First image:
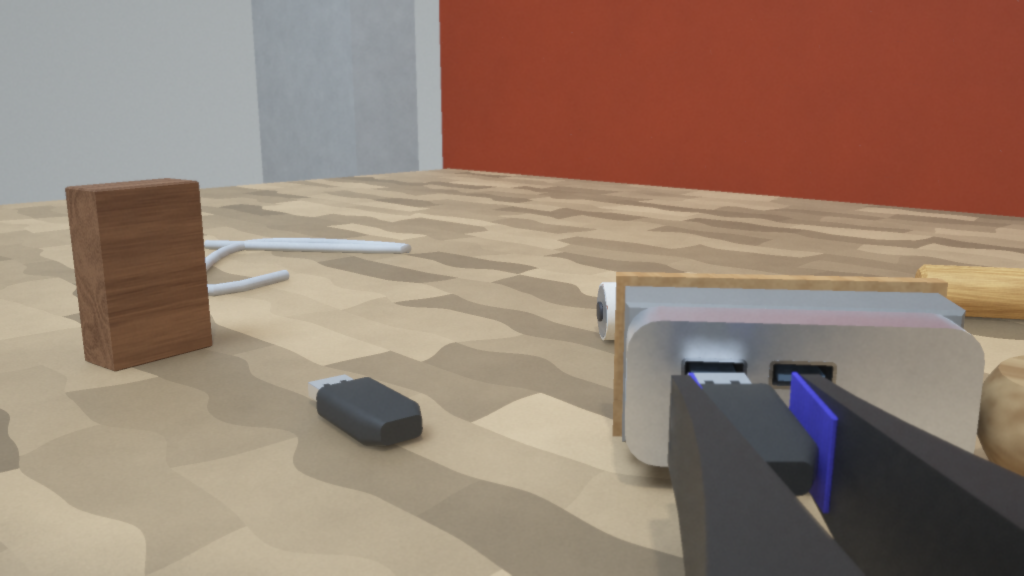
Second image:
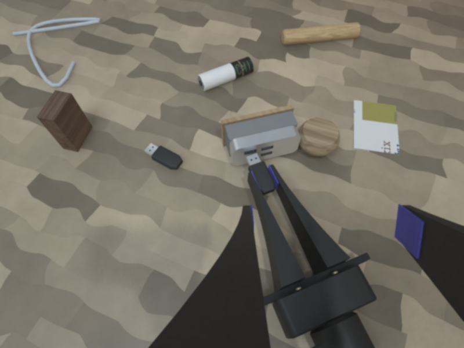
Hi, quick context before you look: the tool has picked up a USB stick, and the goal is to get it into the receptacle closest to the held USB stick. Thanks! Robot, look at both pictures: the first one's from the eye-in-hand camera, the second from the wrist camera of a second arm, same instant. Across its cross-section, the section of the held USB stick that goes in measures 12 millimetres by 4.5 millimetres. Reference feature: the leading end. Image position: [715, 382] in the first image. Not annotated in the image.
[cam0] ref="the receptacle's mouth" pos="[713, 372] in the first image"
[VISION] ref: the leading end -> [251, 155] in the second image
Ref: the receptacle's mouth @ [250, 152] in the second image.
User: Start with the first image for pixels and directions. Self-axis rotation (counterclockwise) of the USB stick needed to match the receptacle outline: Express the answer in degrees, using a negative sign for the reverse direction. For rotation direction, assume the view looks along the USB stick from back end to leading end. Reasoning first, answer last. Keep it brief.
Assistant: Across its leading end, its midline runs from [687, 382] to [743, 382]
Matched to the receptacle, that would run from [687, 382] to [743, 382]
So it's rolled about 0°
Answer: 0
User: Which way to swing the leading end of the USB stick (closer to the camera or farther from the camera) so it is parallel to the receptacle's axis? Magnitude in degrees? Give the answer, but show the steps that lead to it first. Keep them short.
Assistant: If it were straight, the USB stick would be seen about 19° from end-on
It's seen about 24° from end-on
Its back end leans 24 - 19 = 5° farther from the camera, so its leading end points closer to the camera
Answer: farther, 5 degrees
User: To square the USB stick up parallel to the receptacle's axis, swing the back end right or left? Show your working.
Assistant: Leading end at [715, 382]
30 mm back along its center line: [752, 442]
If it were straight, that would be at [732, 436]
The difference has a component of 17.0 px right
At about 5.73 px/mm, that's 17.0 / 5.73 = 3.0 mm
Its back end leans asin(3.0 / 30) = 6° that way, so its leading end points left
Answer: left
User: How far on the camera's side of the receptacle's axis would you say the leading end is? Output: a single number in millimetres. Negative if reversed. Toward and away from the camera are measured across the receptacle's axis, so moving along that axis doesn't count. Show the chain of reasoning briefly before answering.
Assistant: The first image: leading end at [715, 382], receptacle at [713, 372]
The second image: leading end at [251, 155], receptacle at [250, 152]
Let g be the gap along the axis, d the offset away from the first image's camera, and s the offset to the right in the first image
s ≈ -0.3 mm
In the first image it looks 2.1 mm out along the axis: 0.32 g + 0.95 d = 2.1
In the second image it looks 3.9 mm out along the axis: 0.87 g + 0.5 d - 0.06 s = 3.9
Solving: g = 4.0 mm, d = 0.9 mm
Answer: -0.9
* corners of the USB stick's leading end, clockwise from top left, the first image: [687, 372], [744, 372], [743, 392], [686, 392]
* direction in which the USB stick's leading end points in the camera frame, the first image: [0.01, -0.25, 0.97]
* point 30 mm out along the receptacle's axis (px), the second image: [258, 176]
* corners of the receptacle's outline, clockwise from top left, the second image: [244, 152], [256, 149], [255, 152], [244, 154]
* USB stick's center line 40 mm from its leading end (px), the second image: [267, 188]
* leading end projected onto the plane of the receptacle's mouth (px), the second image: [250, 152]
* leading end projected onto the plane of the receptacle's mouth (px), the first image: [713, 376]
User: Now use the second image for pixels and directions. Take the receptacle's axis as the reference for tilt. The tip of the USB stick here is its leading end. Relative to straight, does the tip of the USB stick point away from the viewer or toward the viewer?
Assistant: toward
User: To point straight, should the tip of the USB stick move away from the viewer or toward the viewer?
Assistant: away
